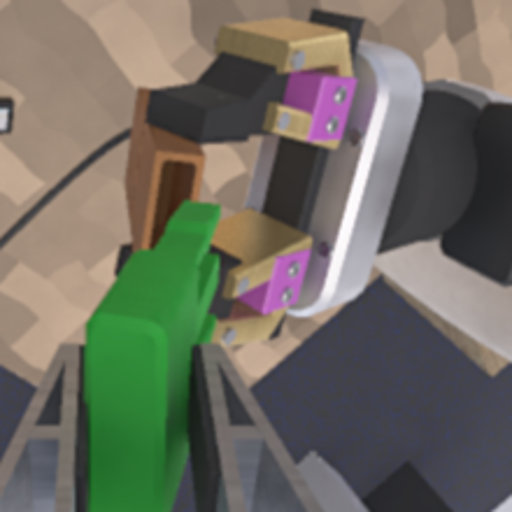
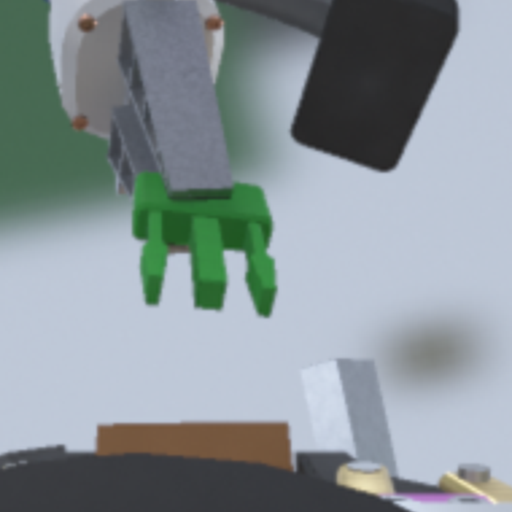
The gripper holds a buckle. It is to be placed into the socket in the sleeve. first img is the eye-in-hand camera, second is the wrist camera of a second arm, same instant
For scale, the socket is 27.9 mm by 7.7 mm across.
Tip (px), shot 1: (200, 265)
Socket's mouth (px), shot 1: (170, 219)
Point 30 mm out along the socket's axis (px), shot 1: (189, 287)
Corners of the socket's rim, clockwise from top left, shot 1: (162, 158), (197, 162), (178, 277), (144, 274)
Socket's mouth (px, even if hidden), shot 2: (192, 438)
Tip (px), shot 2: (211, 296)
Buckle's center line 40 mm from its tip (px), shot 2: (200, 208)
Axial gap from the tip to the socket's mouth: 29.6 mm
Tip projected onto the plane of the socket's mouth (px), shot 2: (219, 434)
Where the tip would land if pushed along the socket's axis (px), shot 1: (179, 201)
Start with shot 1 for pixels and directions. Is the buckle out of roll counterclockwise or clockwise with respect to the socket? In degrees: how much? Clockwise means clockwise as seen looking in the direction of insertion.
Counterclockwise, 7 deg
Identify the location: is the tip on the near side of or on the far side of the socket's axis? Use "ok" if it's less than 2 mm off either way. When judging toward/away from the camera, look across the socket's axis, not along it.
Near side
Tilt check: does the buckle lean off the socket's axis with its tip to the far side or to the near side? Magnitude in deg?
Far side, 8 deg
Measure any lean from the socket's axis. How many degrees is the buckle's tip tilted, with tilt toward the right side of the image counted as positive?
18°
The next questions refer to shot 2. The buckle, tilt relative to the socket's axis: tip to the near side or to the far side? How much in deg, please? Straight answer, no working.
Near side, 19 deg
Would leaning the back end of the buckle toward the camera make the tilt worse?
No
